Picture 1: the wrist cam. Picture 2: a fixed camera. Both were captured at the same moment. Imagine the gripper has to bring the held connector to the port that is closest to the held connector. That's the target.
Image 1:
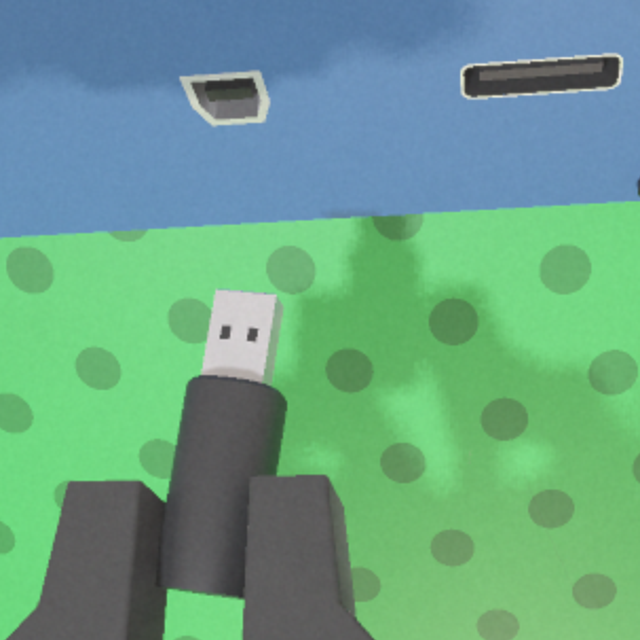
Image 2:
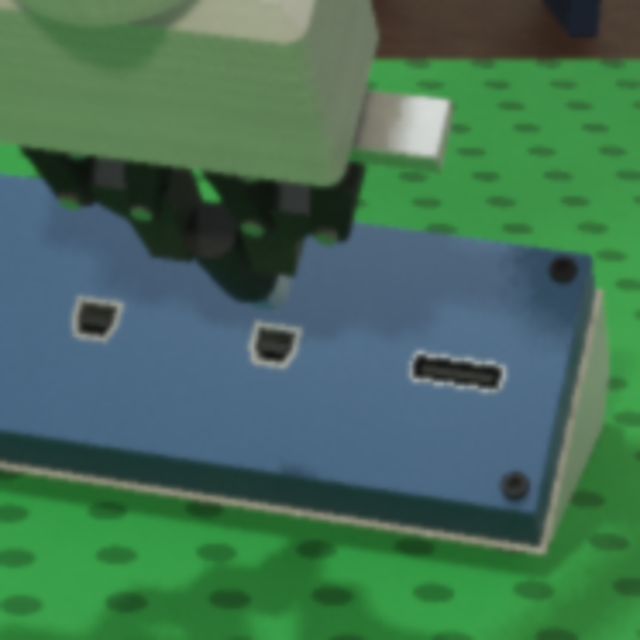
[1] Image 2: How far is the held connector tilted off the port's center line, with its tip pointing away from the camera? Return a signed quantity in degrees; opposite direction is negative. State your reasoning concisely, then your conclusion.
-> Tip at (270, 294)
30 mm back along its center line: (224, 243)
If it were straight, that would be at (248, 226)
The difference has a component of 7.5 px toward the camera
At about 4.22 px/mm, that's 7.5 / 4.22 = 1.8 mm
Its rear end leans asin(1.8 / 30) = 3° that way, so its tip points away from the camera
Answer: 3
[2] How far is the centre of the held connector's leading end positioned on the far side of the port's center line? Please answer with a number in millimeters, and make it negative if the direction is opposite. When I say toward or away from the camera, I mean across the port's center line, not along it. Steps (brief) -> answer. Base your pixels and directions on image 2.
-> Image 2: tip at (270, 294), port at (273, 345)
Image 1: tip at (253, 300), port at (229, 99)
Let g be the gap along the axis, d the offset away from image 2's camera, and s the offset to the right in image 2
s ≈ 2.9 mm
In image 2 it looks 10.7 mm out along the axis: 0.47 g + 0.88 d = 10.7
In image 1 it looks 24.2 mm out along the axis: 0.78 g - 0.43 d - 0.45 s = 24.2
Solving: g = 30.4 mm, d = -4.1 mm
Answer: -4.1
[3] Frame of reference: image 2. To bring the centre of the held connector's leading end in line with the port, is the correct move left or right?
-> Left
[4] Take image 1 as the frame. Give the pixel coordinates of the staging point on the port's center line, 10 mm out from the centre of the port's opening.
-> (224, 160)
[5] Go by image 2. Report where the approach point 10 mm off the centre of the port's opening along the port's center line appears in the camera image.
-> (267, 325)
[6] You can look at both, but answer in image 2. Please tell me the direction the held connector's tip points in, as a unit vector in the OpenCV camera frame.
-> [0.31, 0.21, 0.93]
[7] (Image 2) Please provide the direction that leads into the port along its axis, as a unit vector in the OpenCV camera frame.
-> [0.14, 0.33, 0.93]
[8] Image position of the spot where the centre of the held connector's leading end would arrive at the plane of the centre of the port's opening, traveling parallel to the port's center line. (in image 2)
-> (290, 357)
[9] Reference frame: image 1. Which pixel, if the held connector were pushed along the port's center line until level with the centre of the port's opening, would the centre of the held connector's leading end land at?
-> (264, 107)
